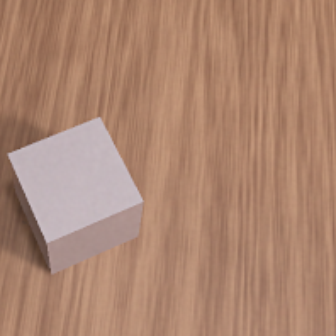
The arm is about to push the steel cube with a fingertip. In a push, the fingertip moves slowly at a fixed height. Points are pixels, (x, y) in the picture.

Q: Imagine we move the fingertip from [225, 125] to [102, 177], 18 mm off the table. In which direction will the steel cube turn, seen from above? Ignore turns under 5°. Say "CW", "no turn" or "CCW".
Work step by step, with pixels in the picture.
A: In the picture, it goes mostly left.
The center of mass is at [75, 196]. Projected to the push's height, it's at [74, 187].
The push's line passes through the center of mass.
Pushing left, through the center of mass, slides it with almost no turn.
Answer: no turn
